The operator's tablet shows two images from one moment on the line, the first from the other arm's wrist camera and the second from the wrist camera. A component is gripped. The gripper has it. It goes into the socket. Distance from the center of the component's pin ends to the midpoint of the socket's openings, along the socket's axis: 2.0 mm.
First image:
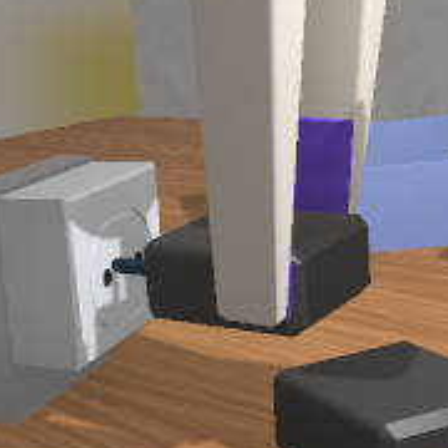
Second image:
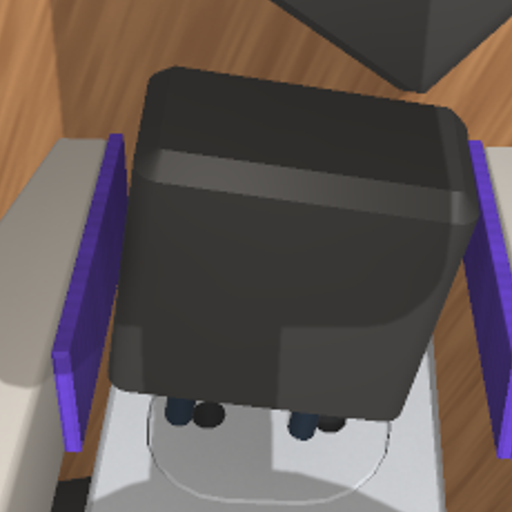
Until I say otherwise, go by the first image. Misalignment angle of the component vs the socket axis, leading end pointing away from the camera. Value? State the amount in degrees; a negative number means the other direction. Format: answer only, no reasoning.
9.3
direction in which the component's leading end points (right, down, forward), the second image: [-0.19, 0.77, 0.61]
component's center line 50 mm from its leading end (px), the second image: (298, 189)
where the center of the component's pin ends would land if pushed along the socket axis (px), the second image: (240, 431)
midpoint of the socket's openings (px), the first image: (123, 268)
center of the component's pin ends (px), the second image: (240, 423)
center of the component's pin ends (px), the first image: (135, 255)

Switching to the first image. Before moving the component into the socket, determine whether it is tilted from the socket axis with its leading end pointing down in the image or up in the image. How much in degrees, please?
up, 2.3 deg

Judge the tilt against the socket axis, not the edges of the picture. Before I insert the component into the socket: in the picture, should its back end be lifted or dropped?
Lifted
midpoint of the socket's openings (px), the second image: (269, 416)
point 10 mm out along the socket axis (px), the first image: (155, 270)

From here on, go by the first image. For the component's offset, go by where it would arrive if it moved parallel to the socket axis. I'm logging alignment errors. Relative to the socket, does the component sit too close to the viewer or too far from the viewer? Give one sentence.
It sits too far from the viewer.

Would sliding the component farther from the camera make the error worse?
Yes
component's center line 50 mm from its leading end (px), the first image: (298, 270)
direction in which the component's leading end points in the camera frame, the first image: [-0.74, -0.09, 0.67]
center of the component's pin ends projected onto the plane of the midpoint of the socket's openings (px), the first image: (129, 255)
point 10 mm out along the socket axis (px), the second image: (268, 376)

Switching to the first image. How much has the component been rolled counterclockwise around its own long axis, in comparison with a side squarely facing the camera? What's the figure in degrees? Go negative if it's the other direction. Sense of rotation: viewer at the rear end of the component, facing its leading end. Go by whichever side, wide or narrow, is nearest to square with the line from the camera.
18.7
